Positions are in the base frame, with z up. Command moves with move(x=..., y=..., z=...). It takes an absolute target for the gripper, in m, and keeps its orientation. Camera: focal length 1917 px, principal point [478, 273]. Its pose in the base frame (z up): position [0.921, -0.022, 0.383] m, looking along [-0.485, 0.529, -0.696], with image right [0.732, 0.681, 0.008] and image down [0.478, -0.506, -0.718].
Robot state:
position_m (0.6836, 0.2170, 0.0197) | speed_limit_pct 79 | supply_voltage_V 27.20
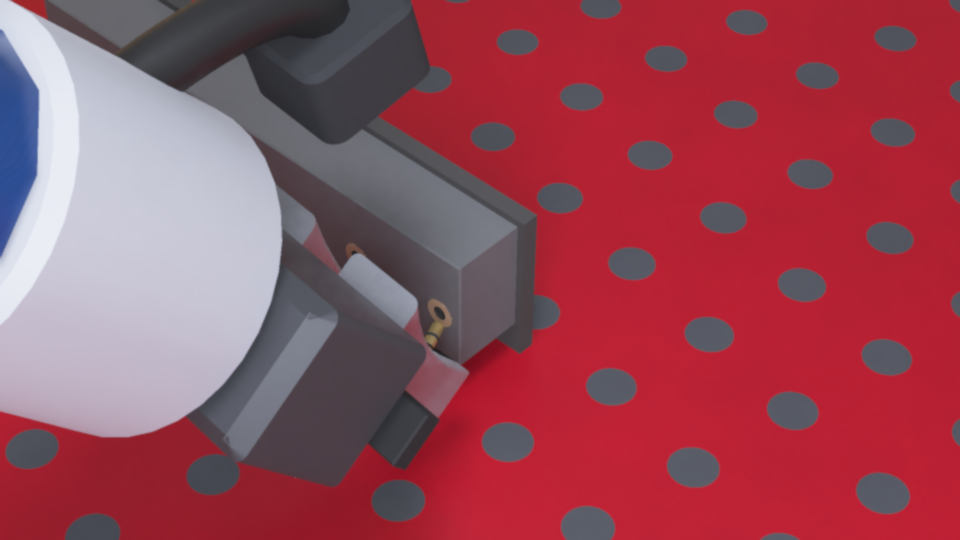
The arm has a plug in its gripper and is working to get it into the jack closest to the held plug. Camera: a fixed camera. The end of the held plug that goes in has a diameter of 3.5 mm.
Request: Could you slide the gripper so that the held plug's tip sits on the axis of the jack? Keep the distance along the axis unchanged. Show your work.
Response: Now at (0.6836, 0.2170, 0.0197)
Move by (-0.0003, 0.0000, 0.0037)
x: 0.6836 - 0.0003 = 0.6833
y: 0.2170 + 0.0000 = 0.2170
z: 0.0197 + 0.0037 = 0.0234
So: move(x=0.6833, y=0.2170, z=0.0234)
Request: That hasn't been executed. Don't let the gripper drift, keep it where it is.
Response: move(x=0.6836, y=0.2170, z=0.0197)
